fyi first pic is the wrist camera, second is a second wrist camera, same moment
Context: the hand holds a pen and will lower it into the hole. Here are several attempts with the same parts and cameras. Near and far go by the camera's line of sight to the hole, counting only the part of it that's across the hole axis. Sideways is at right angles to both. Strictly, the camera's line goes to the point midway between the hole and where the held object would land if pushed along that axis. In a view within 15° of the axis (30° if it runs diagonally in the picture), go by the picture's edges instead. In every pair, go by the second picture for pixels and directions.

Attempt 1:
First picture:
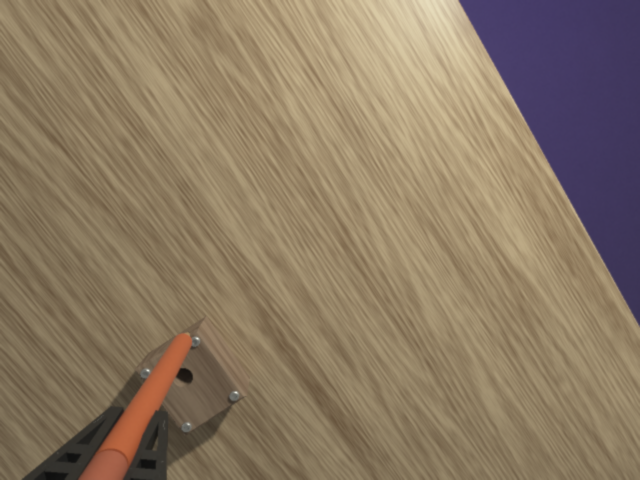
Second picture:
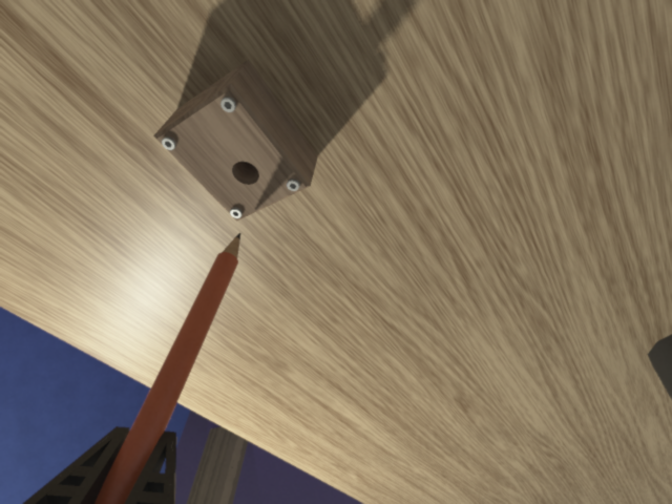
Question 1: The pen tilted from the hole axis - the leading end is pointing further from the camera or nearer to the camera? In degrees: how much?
nearer, 3°
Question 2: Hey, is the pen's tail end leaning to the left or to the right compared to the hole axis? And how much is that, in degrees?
left, 2°
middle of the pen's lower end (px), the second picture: [239, 233]

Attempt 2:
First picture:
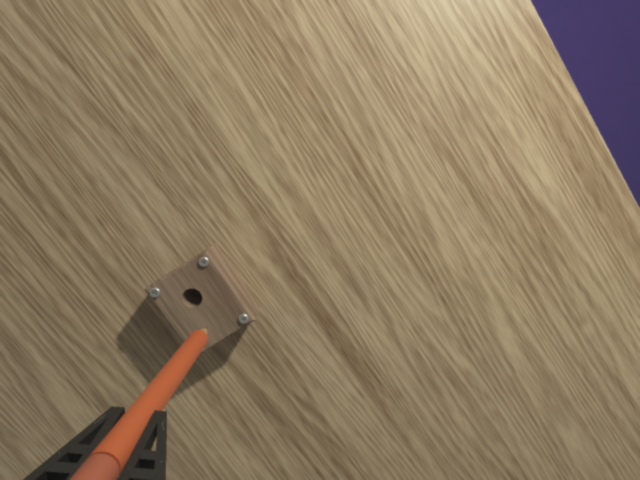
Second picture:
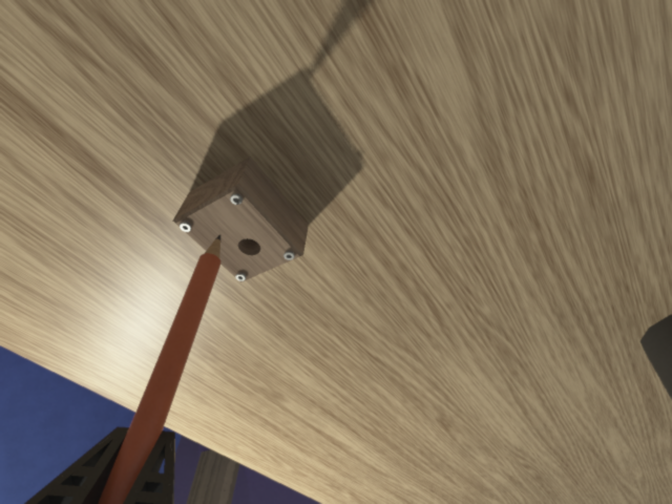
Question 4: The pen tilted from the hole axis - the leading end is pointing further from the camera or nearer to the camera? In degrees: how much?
nearer, 2°
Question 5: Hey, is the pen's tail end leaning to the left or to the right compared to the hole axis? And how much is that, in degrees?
right, 1°
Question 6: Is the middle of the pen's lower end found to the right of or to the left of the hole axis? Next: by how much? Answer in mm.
left, 16.2 mm
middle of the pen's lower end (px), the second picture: [219, 235]
